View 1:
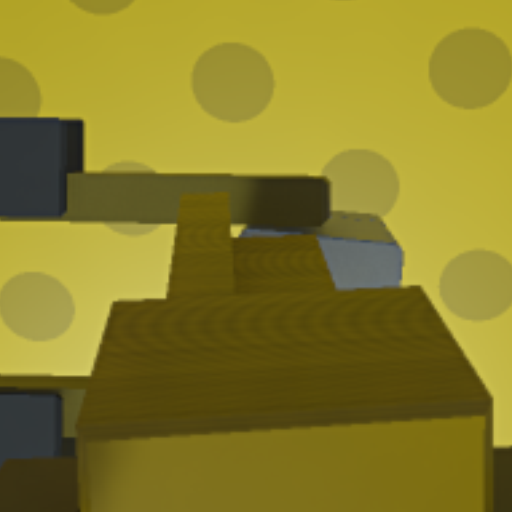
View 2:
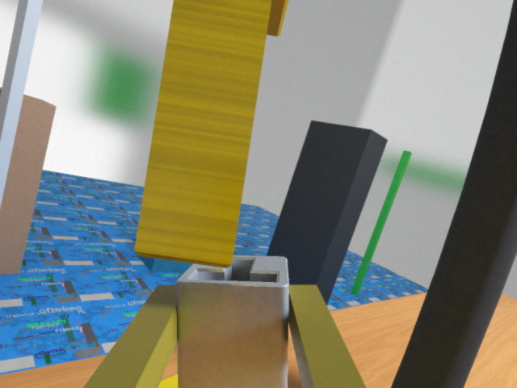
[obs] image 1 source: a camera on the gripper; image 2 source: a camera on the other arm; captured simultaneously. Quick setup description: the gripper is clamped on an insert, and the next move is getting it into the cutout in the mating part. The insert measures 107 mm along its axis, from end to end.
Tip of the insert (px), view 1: (250, 254)
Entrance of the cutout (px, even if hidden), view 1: (313, 319)
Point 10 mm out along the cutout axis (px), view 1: (313, 330)
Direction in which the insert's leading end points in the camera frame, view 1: [-0.12, -0.14, 0.98]
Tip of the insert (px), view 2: (190, 255)
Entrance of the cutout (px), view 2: (238, 267)
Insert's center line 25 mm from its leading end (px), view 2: (203, 167)
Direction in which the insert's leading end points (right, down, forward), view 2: [-0.15, 0.99, -0.02]
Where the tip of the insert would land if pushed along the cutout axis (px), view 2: (190, 279)
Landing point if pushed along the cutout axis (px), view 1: (252, 249)

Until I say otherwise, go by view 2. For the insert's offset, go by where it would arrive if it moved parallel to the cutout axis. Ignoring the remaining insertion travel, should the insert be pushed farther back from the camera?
Yes.

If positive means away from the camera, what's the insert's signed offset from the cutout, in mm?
-10.2 mm

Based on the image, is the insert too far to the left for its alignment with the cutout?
Yes

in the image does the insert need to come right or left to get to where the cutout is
right

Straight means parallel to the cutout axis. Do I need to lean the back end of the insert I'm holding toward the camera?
Yes.

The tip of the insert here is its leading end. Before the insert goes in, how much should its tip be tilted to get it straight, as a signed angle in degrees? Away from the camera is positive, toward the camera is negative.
+4°

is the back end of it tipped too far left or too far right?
right

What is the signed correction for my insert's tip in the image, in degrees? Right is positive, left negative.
9°

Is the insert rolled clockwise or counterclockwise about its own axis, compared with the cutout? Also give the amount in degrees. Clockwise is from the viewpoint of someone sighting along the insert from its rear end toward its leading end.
7° counterclockwise

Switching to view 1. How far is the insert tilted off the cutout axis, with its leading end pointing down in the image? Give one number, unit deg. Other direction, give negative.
-8

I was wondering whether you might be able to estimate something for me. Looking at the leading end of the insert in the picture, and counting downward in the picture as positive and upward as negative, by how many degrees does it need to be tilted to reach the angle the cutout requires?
+8°
